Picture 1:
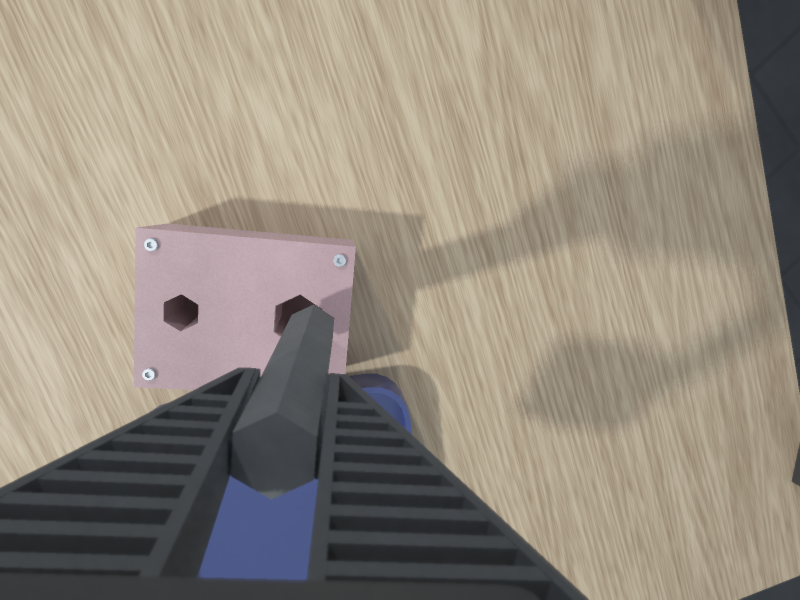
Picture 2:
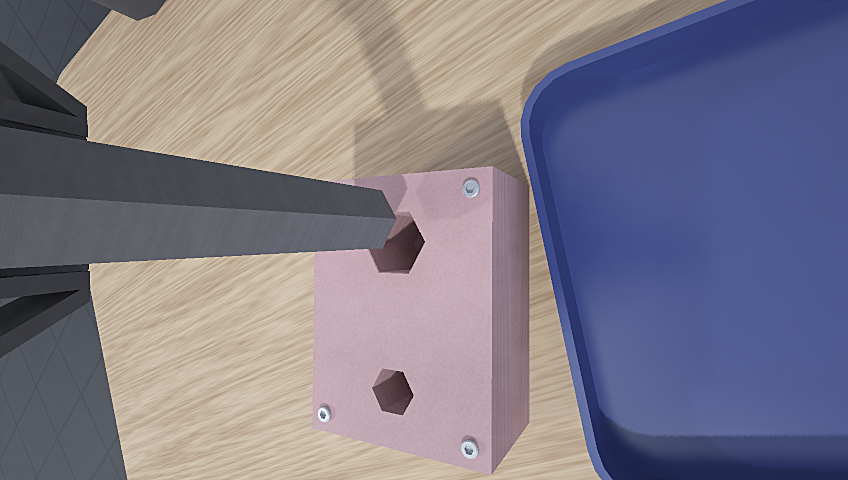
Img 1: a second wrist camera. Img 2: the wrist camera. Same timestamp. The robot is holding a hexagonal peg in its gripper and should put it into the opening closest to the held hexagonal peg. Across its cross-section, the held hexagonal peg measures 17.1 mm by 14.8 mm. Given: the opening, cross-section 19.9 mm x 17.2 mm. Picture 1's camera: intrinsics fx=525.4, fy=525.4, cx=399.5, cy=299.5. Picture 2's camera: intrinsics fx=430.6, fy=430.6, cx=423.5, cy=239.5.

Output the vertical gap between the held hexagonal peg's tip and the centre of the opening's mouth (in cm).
1.2
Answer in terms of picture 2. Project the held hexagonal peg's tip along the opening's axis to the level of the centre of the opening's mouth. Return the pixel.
(392, 222)
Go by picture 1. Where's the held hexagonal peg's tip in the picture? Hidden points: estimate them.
(312, 327)
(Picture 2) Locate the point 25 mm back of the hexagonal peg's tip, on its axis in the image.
(300, 216)
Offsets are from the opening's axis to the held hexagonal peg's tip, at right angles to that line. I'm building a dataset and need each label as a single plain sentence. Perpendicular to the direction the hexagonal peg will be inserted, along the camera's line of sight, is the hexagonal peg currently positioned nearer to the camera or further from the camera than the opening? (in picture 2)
It is positioned further from the camera.
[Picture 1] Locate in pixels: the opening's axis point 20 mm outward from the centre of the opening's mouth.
(294, 333)
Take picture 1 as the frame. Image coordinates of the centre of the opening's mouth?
(298, 320)
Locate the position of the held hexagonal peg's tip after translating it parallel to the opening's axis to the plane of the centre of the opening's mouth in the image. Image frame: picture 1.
(313, 320)
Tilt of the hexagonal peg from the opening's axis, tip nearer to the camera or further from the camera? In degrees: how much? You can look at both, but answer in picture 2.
1.1° further
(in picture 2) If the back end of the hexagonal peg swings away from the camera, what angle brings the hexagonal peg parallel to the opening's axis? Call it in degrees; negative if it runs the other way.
1.1
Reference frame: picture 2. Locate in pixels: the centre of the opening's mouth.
(393, 241)
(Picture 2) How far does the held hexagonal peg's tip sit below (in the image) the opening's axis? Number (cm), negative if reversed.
-0.6
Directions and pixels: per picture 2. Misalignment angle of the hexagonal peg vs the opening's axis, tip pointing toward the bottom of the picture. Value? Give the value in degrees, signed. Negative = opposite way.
-2.0
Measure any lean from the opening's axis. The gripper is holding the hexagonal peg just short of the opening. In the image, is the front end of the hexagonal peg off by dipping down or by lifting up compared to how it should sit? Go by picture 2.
up
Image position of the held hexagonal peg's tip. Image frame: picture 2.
(368, 219)
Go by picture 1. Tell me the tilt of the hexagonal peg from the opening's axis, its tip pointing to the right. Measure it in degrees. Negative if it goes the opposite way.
2.1
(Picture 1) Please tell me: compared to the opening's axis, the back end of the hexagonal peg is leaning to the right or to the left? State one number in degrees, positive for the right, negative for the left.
-2.1
